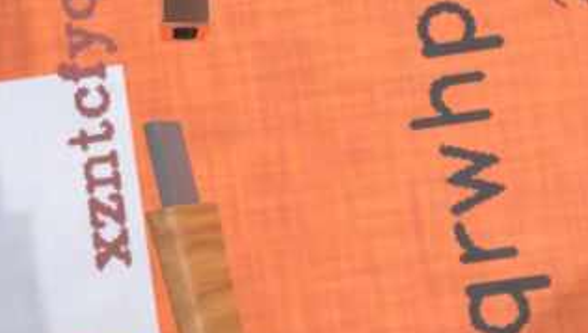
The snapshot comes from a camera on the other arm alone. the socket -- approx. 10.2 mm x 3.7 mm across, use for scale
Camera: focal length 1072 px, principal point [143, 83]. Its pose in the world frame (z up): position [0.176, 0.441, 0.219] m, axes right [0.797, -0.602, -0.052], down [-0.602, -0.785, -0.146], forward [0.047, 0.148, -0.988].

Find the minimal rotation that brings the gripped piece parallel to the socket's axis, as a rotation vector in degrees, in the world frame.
[2, -1, -13]
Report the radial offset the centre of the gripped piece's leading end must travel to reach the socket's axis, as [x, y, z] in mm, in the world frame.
[2.9, -2.2, -0.2]
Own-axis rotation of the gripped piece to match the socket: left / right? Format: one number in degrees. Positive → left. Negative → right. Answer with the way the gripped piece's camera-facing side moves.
-29
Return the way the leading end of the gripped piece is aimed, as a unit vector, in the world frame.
[0.40, 0.91, -0.03]
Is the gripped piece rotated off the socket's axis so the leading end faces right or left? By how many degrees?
left, 13°
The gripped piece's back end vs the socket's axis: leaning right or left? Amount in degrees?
right, 13°
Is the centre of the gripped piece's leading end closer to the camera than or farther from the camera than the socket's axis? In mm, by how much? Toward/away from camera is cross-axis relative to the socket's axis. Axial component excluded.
closer, 0.1 mm
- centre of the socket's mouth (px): [184, 33]
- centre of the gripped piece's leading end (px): [161, 122]
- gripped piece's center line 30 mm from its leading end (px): [208, 317]
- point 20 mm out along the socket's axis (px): [185, 162]
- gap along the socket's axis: 13.9 mm
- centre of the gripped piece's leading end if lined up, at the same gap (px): [185, 122]
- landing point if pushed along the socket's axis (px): [161, 33]
